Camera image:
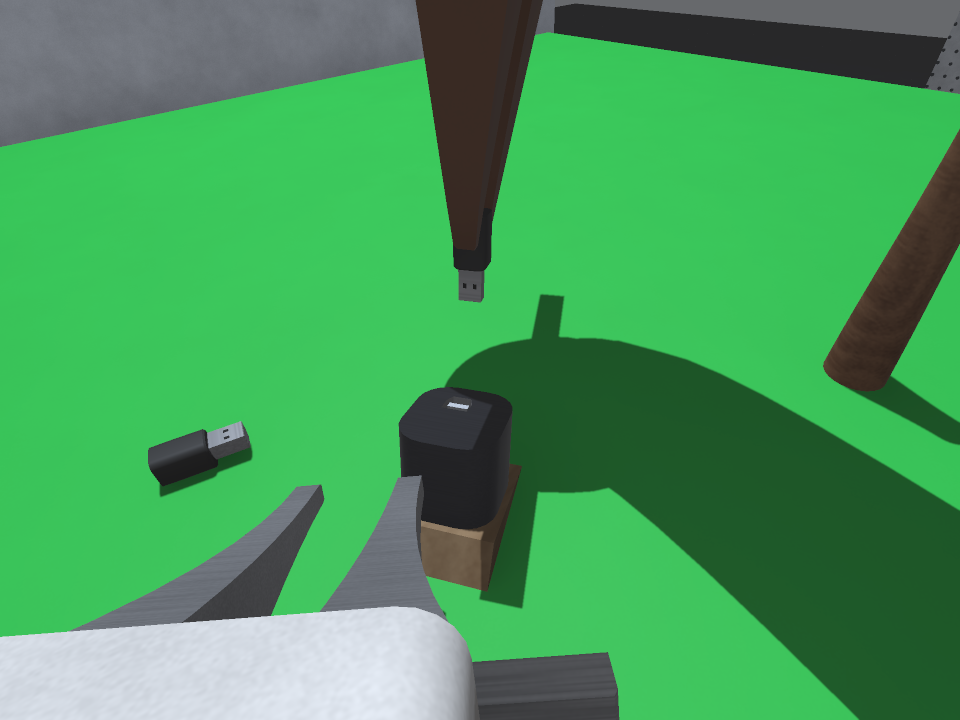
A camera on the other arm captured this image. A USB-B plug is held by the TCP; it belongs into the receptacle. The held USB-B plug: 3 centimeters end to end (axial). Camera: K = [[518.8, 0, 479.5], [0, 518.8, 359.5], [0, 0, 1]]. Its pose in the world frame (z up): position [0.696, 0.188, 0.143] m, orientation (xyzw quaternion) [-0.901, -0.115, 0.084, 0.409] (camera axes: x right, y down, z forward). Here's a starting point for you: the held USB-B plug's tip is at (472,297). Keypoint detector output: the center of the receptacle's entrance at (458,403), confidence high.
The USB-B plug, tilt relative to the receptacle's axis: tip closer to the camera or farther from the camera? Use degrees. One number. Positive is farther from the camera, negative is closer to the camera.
5.7
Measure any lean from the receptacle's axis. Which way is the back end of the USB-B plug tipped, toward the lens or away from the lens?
Toward the lens
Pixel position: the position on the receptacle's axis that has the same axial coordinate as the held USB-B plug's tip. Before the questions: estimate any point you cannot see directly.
(458,335)
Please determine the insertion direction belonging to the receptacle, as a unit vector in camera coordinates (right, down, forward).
[-0.02, 0.91, 0.42]
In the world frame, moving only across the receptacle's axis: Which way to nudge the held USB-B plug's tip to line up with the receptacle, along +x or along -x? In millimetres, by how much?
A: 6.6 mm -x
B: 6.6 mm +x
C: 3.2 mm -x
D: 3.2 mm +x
B
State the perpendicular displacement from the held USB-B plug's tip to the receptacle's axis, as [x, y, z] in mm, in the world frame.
[6.6, -33.4, 10.0]
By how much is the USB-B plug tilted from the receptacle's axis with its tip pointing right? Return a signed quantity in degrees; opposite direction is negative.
0.9
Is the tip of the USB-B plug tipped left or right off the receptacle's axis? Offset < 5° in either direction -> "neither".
neither
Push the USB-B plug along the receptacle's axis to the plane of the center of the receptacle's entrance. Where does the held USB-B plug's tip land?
(471,356)
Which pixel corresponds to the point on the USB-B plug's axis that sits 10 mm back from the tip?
(472,270)
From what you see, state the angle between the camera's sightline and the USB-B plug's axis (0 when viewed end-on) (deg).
66.3
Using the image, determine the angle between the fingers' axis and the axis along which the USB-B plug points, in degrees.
6.6
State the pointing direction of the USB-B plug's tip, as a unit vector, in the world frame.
[-0.01, -0.19, -0.98]
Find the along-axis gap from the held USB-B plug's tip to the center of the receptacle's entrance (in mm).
22.6
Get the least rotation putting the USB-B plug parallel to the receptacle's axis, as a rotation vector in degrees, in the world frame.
[-6, -1, 0]
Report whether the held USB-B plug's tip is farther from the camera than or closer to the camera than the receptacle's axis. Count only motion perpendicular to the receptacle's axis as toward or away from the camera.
Farther
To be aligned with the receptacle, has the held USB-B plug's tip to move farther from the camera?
No
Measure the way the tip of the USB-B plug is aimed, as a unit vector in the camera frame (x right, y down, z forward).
[-0.01, 0.86, 0.51]
